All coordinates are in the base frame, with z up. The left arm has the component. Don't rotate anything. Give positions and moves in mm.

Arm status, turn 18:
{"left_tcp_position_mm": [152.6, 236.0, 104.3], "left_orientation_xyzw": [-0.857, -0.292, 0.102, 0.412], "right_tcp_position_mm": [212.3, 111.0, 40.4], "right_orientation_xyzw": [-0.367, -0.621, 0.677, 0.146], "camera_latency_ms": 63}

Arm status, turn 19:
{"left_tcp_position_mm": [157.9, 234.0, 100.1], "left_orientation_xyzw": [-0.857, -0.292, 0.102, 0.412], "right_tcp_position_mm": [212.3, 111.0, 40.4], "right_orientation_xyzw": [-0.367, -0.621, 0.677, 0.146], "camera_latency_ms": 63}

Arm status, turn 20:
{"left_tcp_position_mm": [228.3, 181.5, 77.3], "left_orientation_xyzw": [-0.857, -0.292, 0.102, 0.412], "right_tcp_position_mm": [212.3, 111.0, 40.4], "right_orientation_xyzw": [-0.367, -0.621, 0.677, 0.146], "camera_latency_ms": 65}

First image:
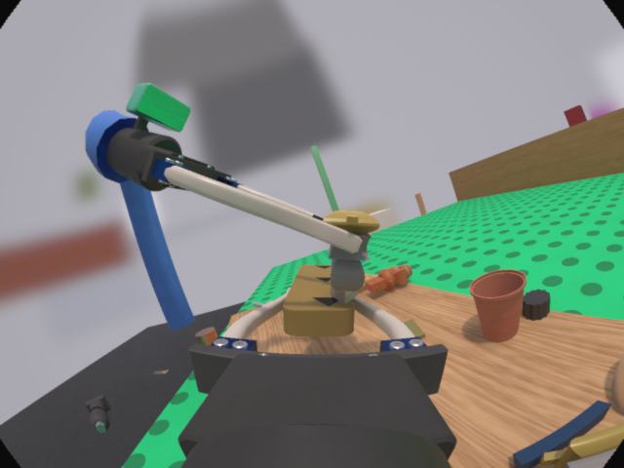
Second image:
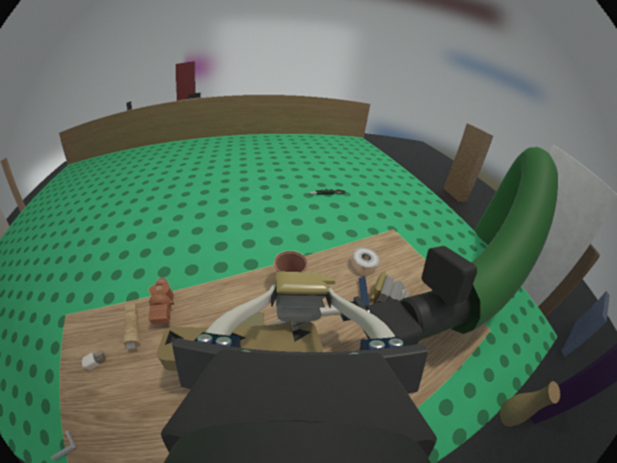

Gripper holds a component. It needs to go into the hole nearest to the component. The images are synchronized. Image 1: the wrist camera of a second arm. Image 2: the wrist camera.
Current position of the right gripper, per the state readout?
[212.3, 111.0, 40.4]
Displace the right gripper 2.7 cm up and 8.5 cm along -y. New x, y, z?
[212.3, 26.0, 67.4]
